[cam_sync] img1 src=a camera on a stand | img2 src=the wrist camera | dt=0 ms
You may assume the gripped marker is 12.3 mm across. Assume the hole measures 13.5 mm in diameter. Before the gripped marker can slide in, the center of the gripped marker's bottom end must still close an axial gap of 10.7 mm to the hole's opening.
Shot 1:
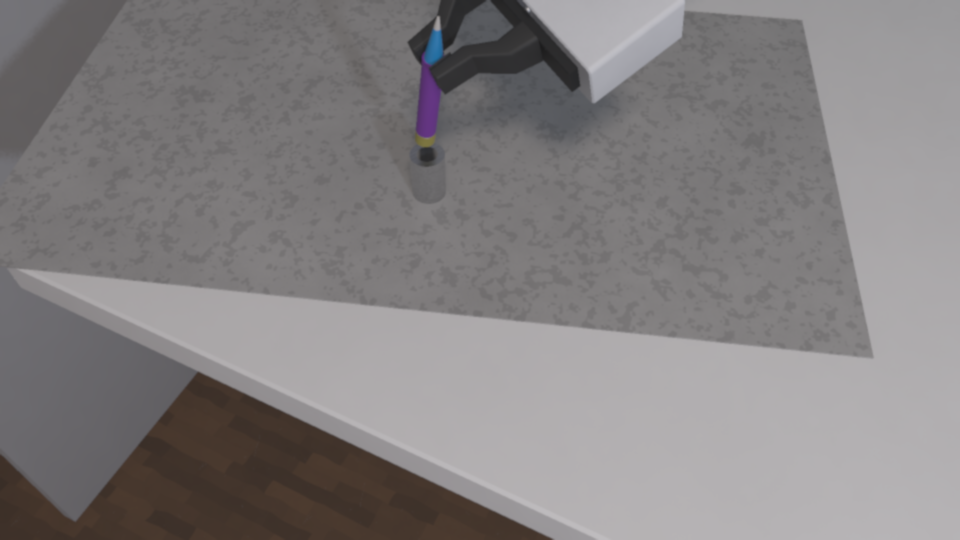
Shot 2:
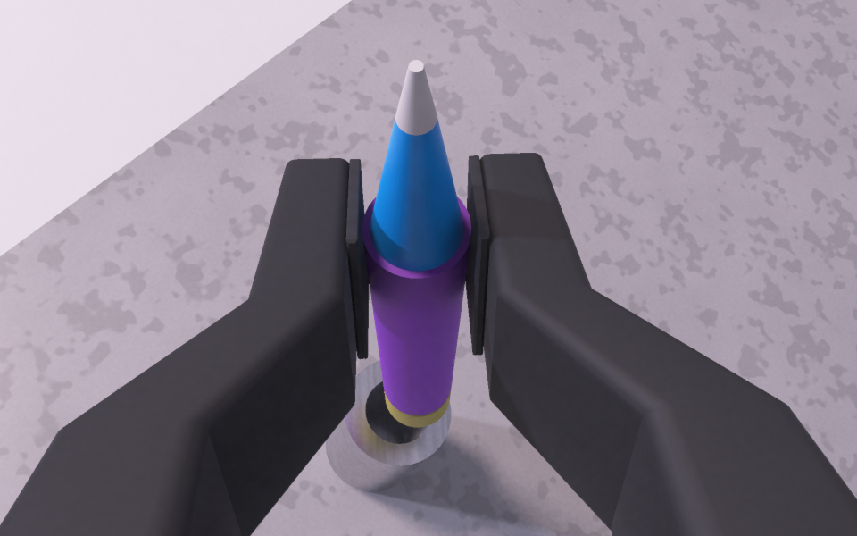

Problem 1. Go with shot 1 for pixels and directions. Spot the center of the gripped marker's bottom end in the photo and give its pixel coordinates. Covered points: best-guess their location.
(424, 139)
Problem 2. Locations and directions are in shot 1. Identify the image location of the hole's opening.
(427, 154)
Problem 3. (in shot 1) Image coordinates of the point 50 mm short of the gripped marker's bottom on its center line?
(430, 85)
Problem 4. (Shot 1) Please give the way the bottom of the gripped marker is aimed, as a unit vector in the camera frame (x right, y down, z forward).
[-0.13, 0.47, 0.88]
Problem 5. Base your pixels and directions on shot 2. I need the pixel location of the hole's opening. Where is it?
(398, 410)
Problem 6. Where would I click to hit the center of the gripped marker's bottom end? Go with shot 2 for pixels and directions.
(417, 396)
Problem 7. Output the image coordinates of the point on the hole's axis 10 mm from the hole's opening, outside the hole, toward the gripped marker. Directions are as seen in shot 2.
(408, 397)
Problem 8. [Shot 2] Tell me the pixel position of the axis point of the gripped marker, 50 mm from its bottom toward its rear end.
(417, 299)
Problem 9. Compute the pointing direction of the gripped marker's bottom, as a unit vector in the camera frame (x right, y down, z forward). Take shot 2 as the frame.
[-0.01, 0.41, 0.91]
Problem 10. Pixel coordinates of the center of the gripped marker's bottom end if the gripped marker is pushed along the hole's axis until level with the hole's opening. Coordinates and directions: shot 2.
(406, 410)
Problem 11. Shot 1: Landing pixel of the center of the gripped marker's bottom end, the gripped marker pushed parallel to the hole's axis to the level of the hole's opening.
(425, 152)
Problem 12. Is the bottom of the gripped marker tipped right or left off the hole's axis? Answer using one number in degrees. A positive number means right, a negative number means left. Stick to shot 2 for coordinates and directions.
+12
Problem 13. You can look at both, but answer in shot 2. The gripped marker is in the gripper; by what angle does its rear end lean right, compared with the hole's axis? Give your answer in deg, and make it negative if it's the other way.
-12
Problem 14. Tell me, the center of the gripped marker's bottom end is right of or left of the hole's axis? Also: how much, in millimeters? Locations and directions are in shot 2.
Right, 1.7 mm
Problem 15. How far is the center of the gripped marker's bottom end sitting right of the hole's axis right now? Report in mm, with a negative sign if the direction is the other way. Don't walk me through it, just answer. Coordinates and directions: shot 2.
+1.7
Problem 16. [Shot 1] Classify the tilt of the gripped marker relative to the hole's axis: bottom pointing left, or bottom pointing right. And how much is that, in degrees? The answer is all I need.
Left, 6°
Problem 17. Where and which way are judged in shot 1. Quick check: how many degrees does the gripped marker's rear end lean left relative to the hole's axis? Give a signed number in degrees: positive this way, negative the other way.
-6
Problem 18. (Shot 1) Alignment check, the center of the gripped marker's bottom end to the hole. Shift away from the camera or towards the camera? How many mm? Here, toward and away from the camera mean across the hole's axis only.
Towards, 1.4 mm
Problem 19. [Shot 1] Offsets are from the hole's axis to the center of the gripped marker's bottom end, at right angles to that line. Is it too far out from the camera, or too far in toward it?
Too far out from the camera, 1.4 mm.
